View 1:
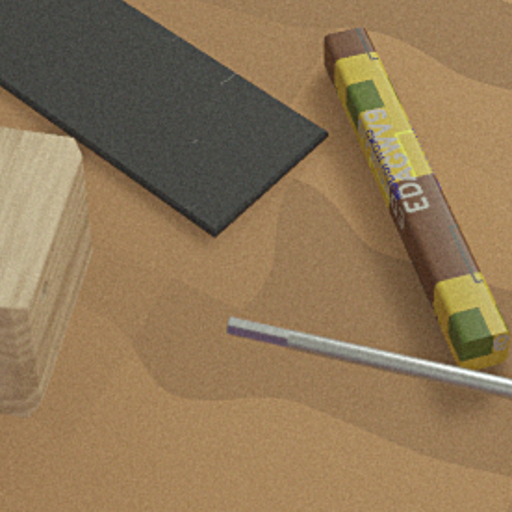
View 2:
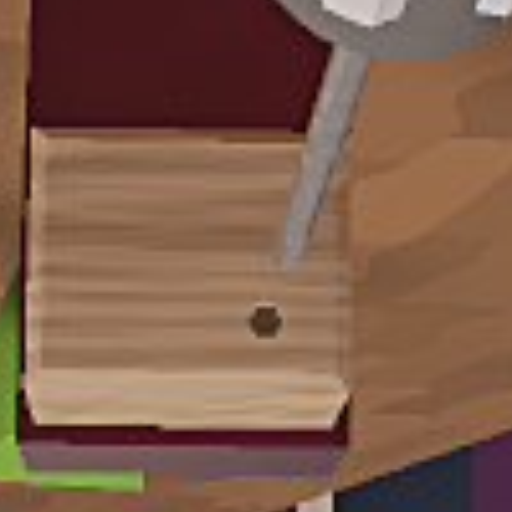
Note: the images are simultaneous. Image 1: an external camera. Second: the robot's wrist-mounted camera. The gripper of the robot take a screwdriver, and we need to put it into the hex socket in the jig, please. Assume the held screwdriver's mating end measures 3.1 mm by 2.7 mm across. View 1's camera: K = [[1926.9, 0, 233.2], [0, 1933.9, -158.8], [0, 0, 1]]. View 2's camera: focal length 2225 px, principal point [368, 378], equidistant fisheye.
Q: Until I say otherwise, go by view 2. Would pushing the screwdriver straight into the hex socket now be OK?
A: Not yet. Swing the screwdriver's tail end 3° down in the image, pivoting on its tip. Then push it straight in.
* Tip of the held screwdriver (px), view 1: [227, 325]
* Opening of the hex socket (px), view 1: [44, 291]
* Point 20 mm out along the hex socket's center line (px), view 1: [162, 311]
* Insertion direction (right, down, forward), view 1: [-0.98, -0.12, 0.18]
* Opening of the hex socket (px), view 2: [265, 321]
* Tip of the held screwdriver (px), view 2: [286, 255]
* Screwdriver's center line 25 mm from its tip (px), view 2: [313, 175]
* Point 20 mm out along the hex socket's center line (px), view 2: [276, 283]
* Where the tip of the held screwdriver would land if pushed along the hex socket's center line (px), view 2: [268, 318]
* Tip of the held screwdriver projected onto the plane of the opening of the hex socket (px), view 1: [43, 294]
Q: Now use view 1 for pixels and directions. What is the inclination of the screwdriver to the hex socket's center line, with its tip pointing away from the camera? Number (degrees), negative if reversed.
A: -2
